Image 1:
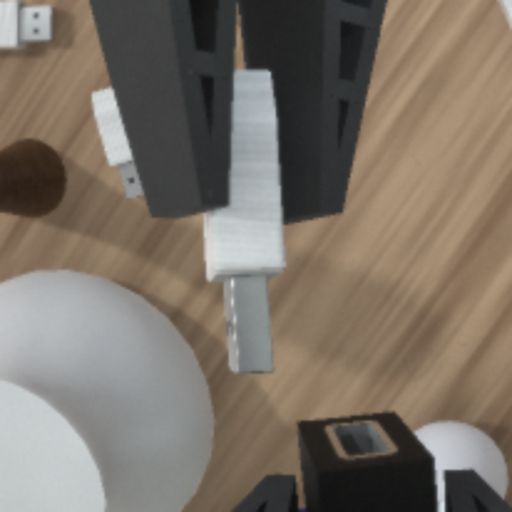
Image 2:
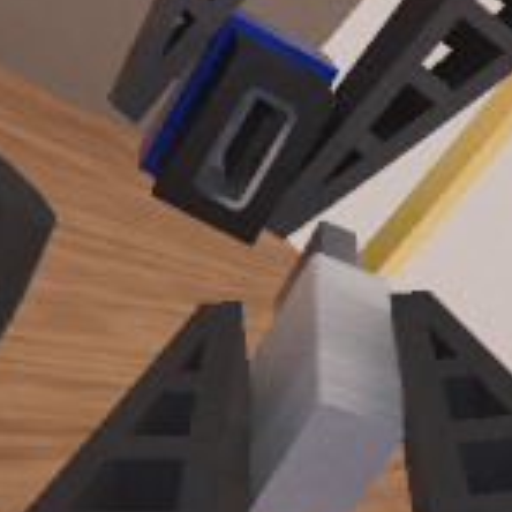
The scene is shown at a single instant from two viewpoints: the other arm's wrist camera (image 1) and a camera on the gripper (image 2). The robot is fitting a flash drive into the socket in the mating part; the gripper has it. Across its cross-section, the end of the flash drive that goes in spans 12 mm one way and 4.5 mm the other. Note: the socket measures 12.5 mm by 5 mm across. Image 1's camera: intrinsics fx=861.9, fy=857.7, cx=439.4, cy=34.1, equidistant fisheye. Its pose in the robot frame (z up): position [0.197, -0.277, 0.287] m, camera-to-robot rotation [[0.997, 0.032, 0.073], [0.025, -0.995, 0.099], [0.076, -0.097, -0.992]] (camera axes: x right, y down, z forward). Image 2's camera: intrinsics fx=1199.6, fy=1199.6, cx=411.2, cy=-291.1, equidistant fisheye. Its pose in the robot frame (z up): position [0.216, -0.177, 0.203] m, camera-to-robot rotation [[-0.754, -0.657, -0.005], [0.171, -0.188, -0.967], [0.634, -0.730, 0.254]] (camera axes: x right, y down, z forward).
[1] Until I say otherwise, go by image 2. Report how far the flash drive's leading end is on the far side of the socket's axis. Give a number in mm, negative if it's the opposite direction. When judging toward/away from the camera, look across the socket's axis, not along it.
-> 13.2
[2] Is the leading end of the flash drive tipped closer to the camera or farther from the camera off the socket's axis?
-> Closer
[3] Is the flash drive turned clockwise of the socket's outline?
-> No.
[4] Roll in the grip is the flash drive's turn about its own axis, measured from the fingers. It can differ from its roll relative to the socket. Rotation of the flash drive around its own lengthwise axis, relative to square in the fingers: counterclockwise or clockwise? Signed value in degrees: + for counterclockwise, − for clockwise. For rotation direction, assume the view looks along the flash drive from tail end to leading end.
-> -30
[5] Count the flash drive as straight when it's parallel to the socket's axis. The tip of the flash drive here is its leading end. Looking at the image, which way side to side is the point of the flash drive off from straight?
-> Right
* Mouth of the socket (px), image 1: (359, 438)
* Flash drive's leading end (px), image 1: (251, 371)
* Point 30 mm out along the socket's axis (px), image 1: (340, 196)
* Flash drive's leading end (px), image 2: (315, 266)
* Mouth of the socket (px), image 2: (245, 149)
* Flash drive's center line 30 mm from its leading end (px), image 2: (322, 426)
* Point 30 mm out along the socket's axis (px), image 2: (267, 237)
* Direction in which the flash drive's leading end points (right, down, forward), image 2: [-0.09, -0.06, 0.99]
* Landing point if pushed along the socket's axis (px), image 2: (306, 242)
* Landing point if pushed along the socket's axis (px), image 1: (257, 432)
